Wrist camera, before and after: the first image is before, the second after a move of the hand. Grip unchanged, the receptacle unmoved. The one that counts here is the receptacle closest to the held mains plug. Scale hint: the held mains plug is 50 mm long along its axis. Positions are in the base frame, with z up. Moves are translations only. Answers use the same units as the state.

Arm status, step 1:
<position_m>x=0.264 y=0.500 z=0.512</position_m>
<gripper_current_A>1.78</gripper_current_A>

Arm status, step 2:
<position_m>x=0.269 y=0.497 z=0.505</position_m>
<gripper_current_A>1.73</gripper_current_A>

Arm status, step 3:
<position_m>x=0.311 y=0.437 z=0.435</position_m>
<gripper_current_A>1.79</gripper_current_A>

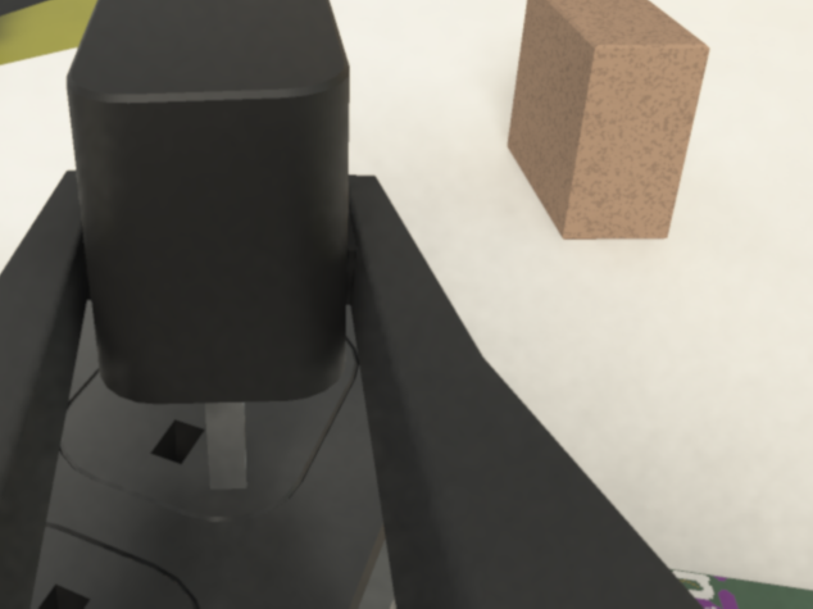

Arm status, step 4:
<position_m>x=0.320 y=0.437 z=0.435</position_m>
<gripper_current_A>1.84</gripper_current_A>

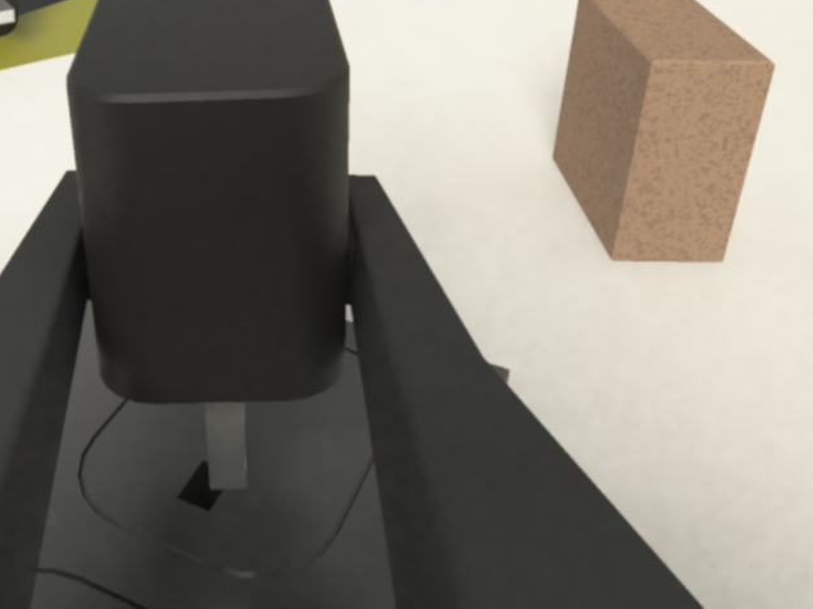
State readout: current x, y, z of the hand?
x=0.320 y=0.437 z=0.435

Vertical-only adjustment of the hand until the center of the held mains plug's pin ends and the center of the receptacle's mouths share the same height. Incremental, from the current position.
x=0.000 y=0.000 z=-0.009

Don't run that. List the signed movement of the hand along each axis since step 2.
x=0.051 y=-0.060 z=-0.070
